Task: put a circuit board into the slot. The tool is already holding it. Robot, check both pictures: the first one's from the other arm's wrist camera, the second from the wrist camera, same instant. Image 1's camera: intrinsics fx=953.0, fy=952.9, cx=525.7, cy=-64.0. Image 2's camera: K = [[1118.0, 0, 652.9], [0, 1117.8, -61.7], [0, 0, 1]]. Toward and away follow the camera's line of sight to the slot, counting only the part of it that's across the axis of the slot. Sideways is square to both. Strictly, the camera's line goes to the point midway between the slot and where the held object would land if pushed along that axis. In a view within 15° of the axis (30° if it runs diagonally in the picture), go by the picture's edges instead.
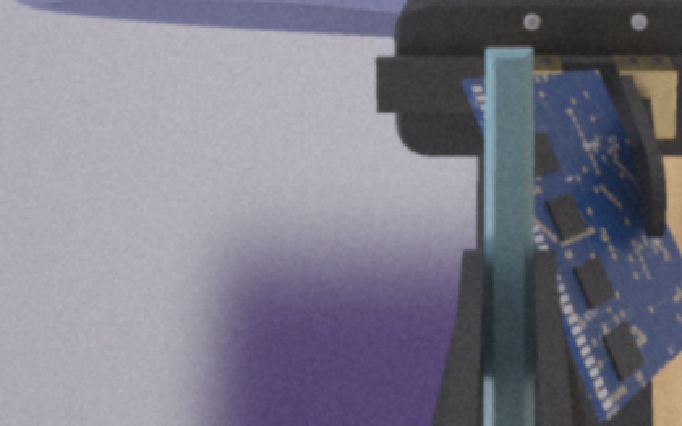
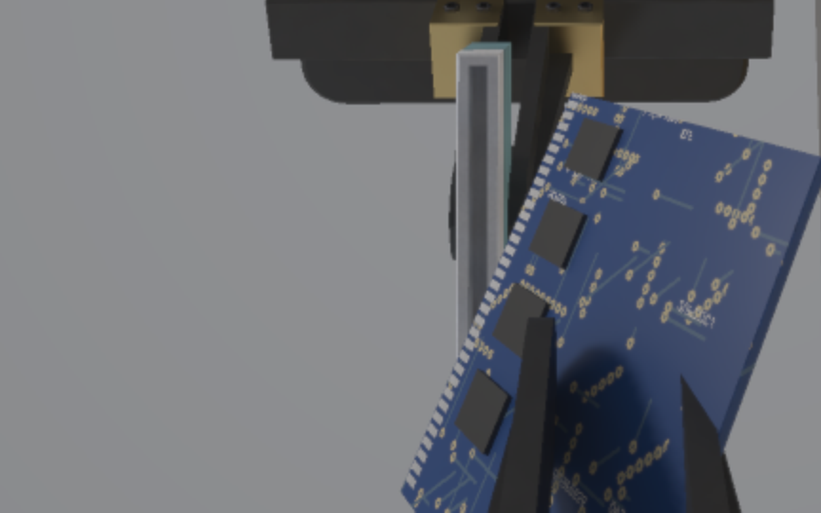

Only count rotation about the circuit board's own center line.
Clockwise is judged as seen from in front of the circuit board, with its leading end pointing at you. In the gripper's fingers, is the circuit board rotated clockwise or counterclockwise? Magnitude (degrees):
26° counterclockwise
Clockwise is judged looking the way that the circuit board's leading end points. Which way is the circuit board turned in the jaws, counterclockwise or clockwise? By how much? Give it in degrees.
26° clockwise
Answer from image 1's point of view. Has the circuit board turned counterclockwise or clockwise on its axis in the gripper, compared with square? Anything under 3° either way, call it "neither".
counterclockwise
